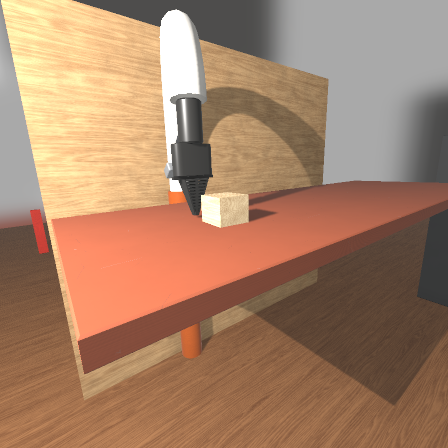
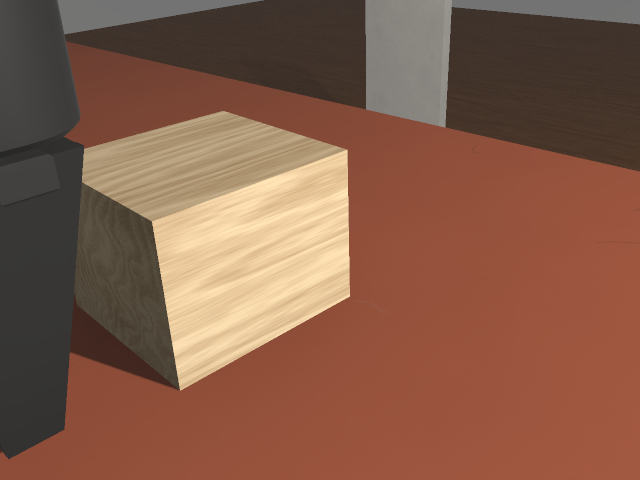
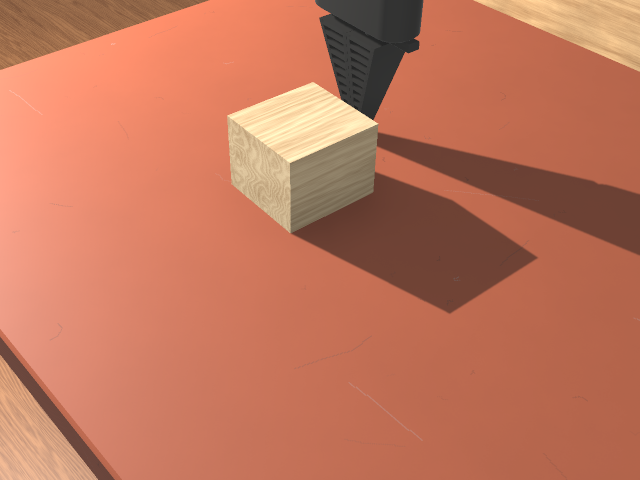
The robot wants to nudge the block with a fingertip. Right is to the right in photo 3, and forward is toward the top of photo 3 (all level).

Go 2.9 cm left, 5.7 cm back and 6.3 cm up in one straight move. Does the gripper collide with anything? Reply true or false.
true
